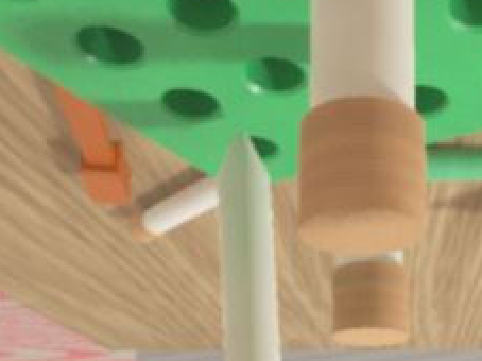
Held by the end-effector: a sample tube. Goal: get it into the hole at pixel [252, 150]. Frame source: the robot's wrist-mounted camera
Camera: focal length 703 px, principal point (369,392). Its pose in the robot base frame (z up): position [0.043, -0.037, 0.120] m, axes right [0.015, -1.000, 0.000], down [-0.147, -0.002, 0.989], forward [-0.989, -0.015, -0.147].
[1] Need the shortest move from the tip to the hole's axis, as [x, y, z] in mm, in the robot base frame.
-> [-15.0, -0.1, 0.0]
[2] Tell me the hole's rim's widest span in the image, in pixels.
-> 50 px
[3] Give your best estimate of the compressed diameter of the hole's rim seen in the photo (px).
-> 24 px
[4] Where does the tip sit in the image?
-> (240,135)
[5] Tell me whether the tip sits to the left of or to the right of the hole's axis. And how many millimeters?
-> Left, 2.6 mm
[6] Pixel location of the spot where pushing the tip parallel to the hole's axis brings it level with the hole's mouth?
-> (241,114)
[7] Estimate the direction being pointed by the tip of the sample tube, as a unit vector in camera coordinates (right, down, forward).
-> [-0.08, -0.99, 0.14]
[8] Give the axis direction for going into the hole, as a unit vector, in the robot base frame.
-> [0.00, 0.00, -1.00]
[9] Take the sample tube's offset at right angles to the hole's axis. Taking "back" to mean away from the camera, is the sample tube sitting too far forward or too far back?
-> too far forward
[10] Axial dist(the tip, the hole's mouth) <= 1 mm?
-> No
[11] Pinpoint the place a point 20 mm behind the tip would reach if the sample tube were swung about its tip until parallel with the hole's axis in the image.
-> (237,228)
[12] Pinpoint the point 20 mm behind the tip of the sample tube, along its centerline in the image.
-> (245,228)
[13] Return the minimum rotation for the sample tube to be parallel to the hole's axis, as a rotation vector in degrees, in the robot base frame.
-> [-4, 0, 0]
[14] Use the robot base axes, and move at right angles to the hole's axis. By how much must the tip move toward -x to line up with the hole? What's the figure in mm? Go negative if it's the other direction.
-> 15.0
